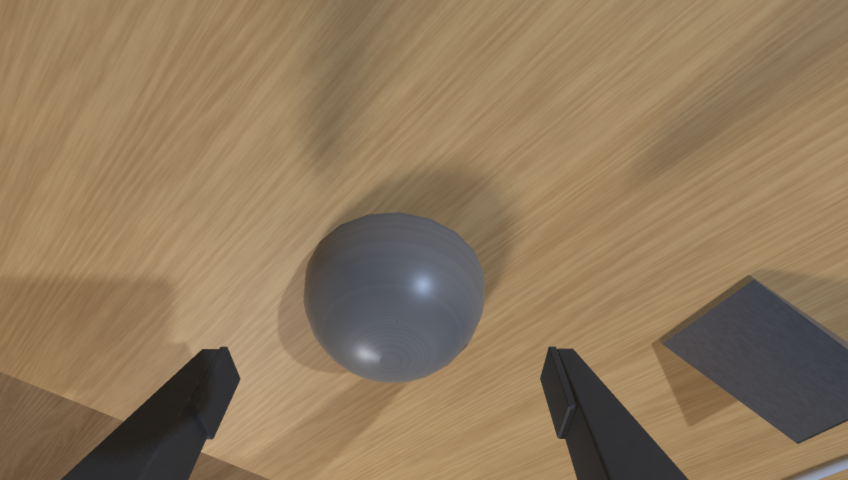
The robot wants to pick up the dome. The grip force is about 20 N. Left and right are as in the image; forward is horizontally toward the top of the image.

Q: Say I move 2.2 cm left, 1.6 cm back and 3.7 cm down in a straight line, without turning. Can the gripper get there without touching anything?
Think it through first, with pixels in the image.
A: Path of the gripper's tip: (389, 362) to (345, 313)
Height above the table: 4.3 cm to 0.7 cm
After 3.5 cm, a finger hits the dome at (478, 320).
Answer: No
